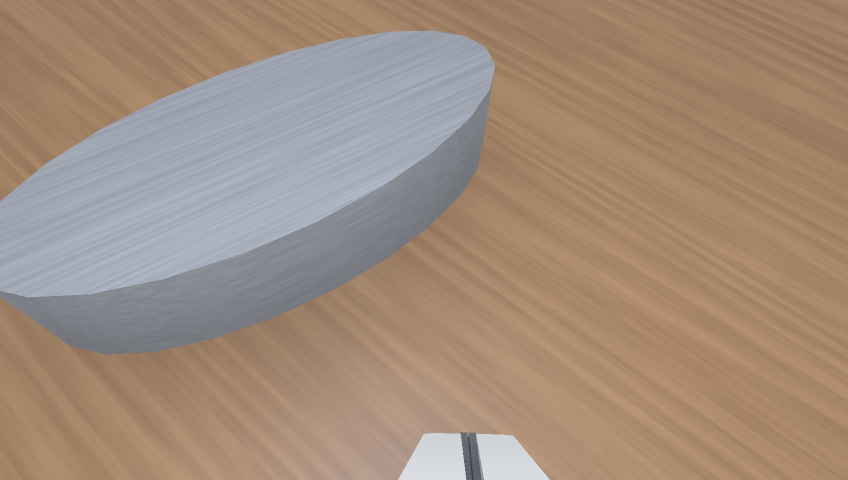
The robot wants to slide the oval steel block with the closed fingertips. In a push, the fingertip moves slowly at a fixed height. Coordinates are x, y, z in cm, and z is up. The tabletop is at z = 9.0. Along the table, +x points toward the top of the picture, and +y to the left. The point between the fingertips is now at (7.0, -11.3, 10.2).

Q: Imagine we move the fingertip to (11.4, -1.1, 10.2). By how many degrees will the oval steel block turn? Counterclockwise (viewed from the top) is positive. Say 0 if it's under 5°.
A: -21
